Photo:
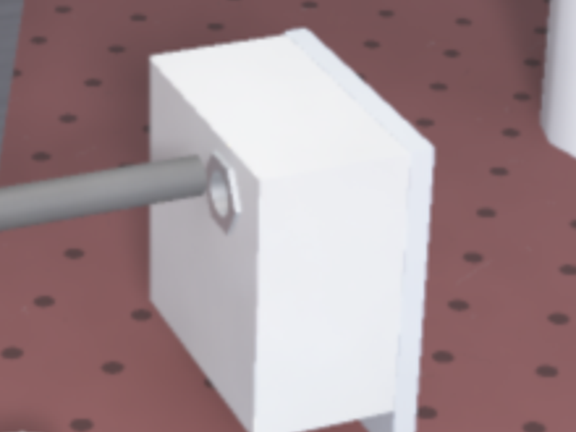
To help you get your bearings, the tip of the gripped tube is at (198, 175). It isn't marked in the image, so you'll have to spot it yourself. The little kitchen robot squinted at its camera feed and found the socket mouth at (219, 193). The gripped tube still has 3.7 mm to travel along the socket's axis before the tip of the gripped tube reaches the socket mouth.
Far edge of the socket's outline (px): (211, 194)
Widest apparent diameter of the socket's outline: 46 px
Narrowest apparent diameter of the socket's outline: 15 px
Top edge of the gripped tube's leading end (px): (194, 155)
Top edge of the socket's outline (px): (215, 171)
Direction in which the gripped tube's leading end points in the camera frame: [0.90, -0.18, 0.41]
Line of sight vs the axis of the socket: 70°
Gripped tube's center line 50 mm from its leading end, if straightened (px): (2, 209)
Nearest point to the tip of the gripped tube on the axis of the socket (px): (205, 196)
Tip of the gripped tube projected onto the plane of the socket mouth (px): (212, 172)
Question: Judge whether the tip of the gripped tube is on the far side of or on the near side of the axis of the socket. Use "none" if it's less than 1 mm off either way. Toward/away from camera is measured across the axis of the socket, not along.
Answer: Far side
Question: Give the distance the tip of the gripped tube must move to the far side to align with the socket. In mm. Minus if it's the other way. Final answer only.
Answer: -3
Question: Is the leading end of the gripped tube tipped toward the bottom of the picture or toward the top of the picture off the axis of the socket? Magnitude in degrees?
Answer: 0°
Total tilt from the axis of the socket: 4°
